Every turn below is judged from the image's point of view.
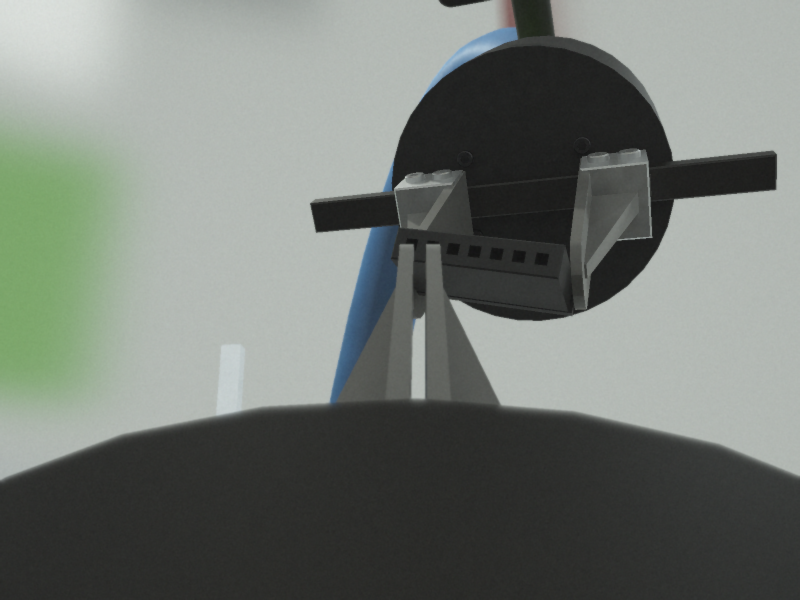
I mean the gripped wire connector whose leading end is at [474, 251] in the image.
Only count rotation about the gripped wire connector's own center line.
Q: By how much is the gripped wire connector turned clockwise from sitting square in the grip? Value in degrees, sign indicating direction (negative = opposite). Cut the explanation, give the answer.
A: 12
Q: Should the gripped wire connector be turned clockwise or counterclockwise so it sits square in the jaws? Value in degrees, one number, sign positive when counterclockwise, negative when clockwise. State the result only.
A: 12
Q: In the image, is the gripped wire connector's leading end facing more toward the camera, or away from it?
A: toward
